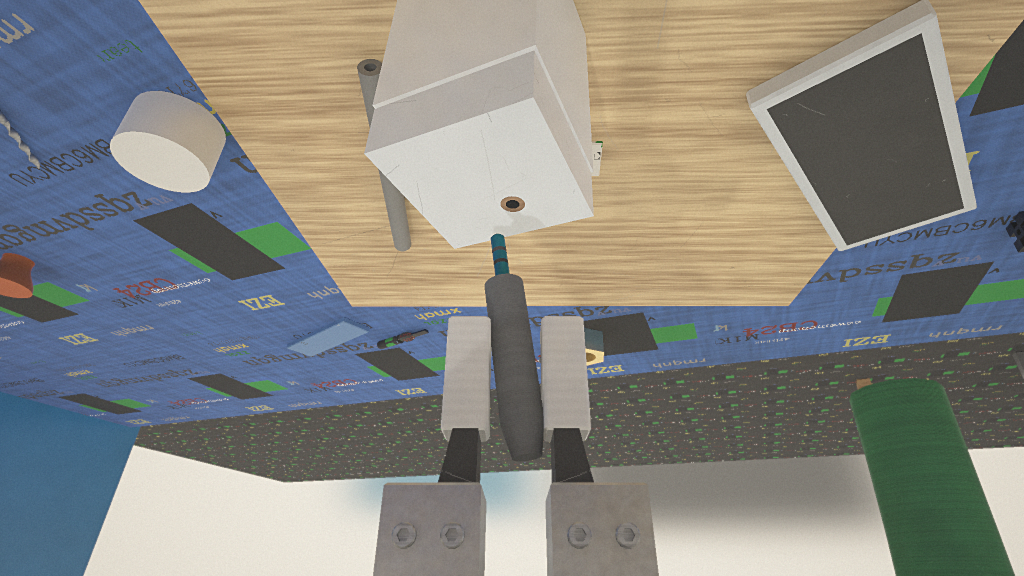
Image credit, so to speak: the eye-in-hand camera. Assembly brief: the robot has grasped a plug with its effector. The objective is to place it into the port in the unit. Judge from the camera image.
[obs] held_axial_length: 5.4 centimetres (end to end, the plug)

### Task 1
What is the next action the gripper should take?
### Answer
Tilt the plug's back end 8.9 degrees left, pivoting on its tip. Shift the plug 3.6 mm right and 5.3 mm away from the camera. Then slide it straight in.
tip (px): (497, 236)
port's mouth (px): (512, 204)
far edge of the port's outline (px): (512, 208)
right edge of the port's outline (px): (519, 204)
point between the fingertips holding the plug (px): (515, 325)
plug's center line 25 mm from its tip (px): (509, 325)
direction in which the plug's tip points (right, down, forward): [-0.13, -0.85, 0.51]
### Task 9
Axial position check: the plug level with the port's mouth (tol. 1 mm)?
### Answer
no
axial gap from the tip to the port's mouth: 14.7 mm
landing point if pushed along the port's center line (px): (499, 190)
